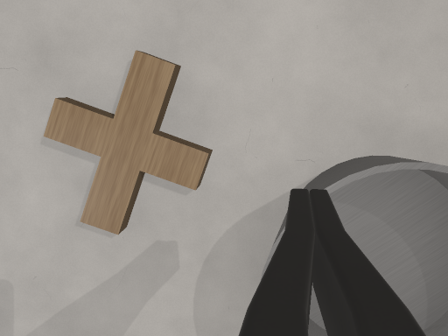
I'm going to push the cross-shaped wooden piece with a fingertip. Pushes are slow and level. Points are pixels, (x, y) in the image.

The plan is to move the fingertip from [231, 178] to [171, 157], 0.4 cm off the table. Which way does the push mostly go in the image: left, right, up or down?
left

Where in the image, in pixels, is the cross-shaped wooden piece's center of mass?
[130, 143]

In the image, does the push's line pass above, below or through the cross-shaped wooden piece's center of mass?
Through it

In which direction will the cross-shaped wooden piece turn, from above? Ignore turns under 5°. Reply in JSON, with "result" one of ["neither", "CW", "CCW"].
{"result": "neither"}
